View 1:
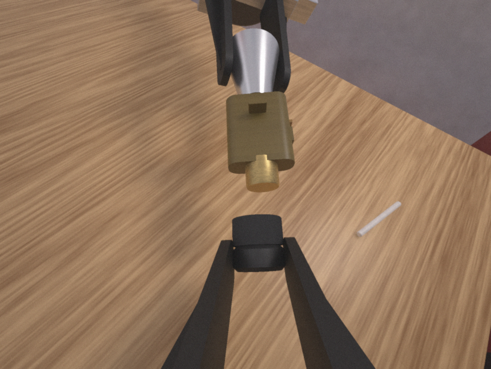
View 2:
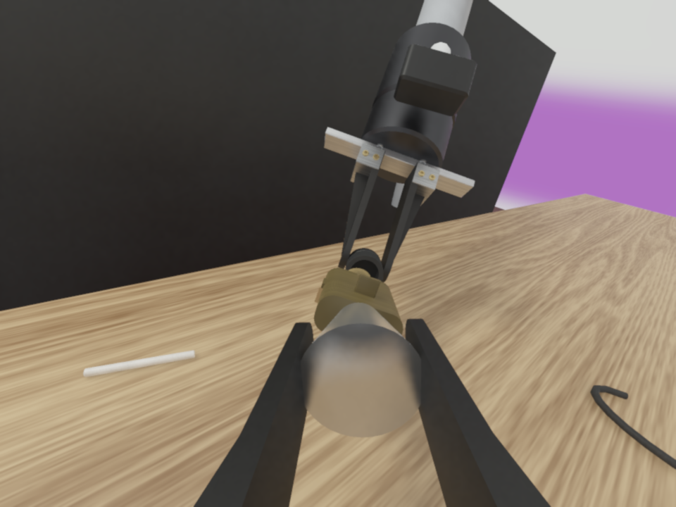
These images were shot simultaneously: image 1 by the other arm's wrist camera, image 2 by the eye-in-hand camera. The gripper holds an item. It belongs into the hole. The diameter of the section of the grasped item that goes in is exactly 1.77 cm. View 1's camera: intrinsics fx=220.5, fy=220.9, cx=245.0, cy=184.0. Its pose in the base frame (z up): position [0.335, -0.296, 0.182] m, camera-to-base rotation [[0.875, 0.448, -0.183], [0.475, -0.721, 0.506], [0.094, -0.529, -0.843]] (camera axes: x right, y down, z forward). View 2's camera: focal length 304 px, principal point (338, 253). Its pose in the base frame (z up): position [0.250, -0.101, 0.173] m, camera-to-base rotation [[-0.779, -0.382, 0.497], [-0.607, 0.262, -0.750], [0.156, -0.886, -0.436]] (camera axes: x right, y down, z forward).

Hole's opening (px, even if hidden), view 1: (256, 218)
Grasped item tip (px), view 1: (263, 187)
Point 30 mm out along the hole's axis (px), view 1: (253, 163)
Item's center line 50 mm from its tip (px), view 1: (256, 108)
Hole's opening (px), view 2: (364, 273)
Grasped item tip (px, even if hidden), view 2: (356, 282)
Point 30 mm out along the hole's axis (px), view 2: (365, 289)
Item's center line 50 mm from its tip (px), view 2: (358, 319)
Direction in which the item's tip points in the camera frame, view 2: [0.05, -0.21, 0.98]
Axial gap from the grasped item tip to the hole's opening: 17 mm
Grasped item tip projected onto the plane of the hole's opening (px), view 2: (356, 274)
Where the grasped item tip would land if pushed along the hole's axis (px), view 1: (265, 219)
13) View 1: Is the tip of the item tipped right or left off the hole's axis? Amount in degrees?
Right, 1°
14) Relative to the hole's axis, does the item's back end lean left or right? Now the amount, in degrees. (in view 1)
Left, 1°
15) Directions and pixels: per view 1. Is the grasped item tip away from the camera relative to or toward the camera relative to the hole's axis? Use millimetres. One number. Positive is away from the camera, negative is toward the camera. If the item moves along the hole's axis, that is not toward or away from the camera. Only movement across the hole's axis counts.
2
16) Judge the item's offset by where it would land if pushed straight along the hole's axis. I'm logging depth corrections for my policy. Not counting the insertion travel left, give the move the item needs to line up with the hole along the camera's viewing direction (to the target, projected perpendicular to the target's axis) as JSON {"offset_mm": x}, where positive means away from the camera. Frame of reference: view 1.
{"offset_mm": -2}
